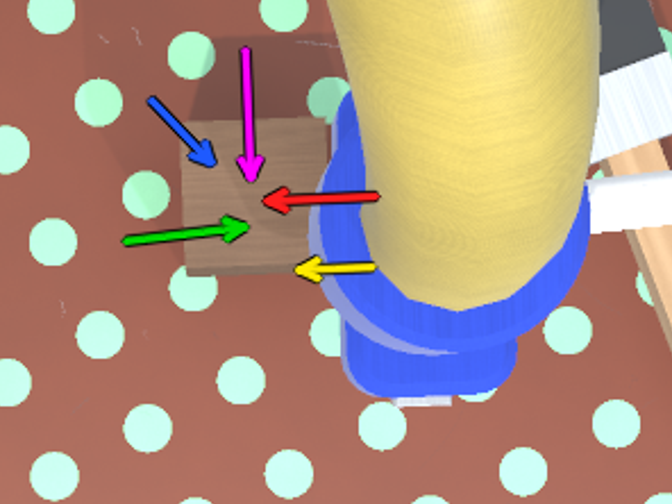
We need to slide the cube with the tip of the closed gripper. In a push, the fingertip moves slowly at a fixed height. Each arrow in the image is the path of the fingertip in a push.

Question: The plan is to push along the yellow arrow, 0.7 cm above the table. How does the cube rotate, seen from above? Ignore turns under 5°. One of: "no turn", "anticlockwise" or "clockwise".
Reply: clockwise
